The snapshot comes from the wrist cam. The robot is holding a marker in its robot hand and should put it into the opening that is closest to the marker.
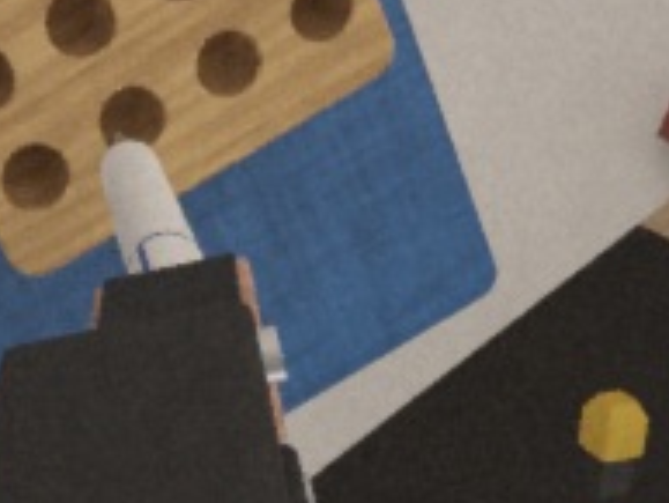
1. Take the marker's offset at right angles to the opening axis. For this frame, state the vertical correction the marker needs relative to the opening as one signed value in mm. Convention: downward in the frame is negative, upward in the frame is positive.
+3 mm
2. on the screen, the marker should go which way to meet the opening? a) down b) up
b
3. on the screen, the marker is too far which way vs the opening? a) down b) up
a
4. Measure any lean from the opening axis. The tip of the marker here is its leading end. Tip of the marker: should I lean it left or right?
Left.
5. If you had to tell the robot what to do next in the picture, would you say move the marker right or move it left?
I'd say move it right.
